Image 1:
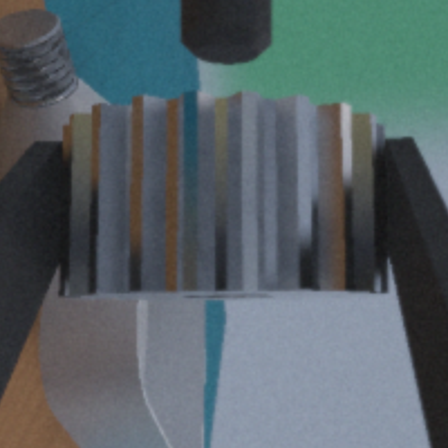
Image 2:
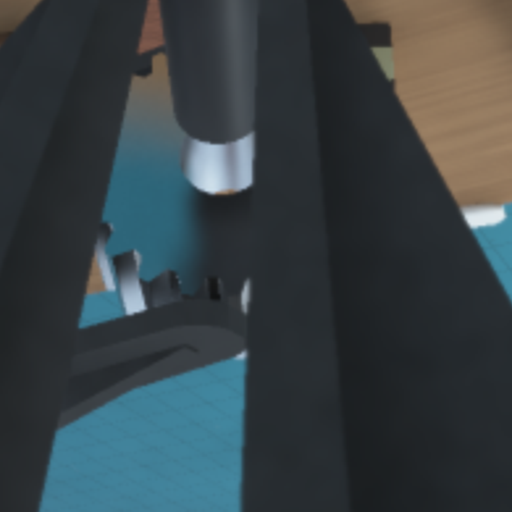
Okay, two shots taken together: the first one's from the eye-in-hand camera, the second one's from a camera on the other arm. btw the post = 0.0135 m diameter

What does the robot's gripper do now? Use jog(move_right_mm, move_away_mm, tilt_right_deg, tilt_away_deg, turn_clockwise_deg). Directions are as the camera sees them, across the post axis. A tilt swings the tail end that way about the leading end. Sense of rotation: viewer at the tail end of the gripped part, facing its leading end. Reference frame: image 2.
jog(0.0, 0.0, 0, 0, 0)
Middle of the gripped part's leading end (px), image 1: (226, 133)
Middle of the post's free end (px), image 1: (226, 54)
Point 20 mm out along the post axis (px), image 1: (226, 189)
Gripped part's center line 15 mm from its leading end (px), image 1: (226, 237)
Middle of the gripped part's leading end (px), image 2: (223, 154)
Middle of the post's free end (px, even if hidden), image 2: (220, 111)
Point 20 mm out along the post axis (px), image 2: (225, 180)
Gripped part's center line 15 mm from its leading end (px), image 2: (227, 201)
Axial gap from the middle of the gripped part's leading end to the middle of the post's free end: 11.9 mm
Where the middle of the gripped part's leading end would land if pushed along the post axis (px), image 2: (220, 111)
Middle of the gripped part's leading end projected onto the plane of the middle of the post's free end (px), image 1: (226, 54)
